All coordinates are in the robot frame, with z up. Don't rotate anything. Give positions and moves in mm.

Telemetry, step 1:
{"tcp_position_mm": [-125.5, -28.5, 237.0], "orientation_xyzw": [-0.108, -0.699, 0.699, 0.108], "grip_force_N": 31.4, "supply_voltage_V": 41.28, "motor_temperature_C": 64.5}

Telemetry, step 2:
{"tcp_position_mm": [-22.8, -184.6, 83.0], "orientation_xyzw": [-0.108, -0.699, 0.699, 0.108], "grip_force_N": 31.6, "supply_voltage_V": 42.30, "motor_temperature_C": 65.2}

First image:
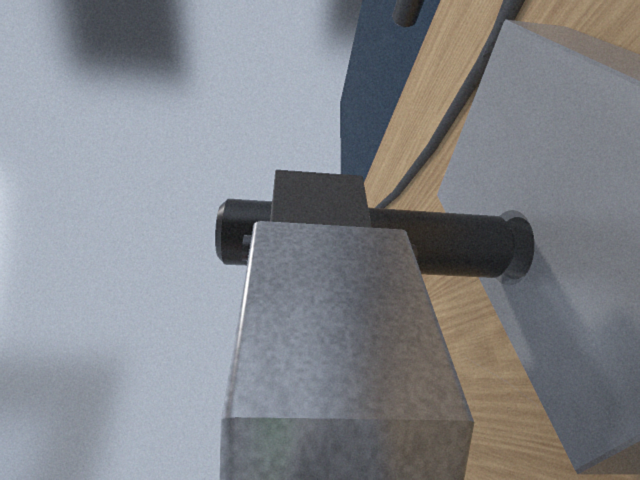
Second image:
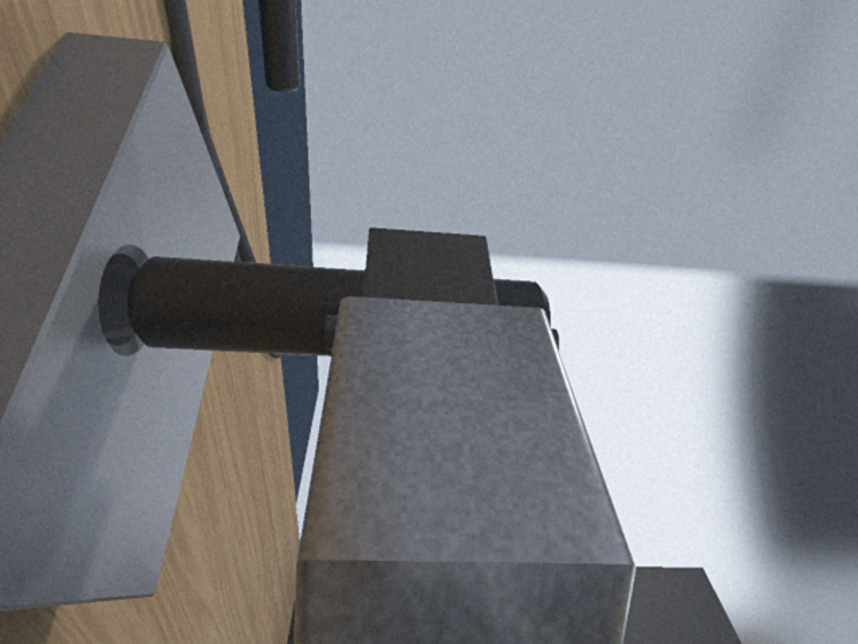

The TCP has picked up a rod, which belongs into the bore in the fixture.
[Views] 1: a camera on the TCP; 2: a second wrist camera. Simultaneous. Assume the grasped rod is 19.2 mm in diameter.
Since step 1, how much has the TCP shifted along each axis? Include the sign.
[102.7, -156.1, -154.0]
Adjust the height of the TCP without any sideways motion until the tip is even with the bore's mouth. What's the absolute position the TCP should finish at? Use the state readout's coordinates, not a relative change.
[-22.8, -184.6, 79.9]
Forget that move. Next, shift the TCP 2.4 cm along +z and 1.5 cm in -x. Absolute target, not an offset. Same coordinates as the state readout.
[-37.8, -184.6, 107.0]
